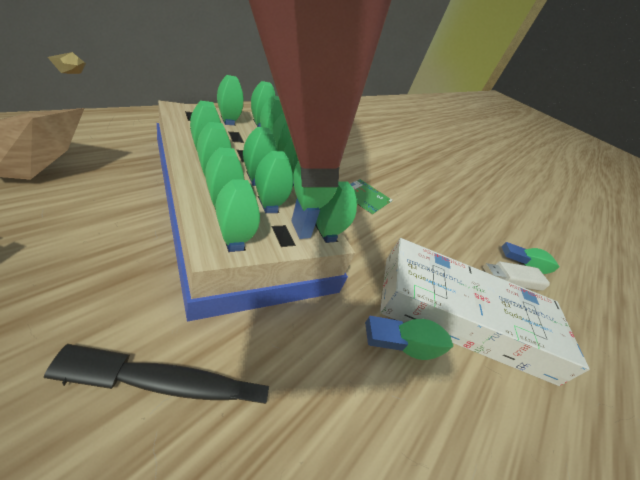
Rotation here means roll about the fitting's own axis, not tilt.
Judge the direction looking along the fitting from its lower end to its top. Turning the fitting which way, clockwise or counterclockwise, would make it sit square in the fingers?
Counterclockwise
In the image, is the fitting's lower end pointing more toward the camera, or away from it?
Away
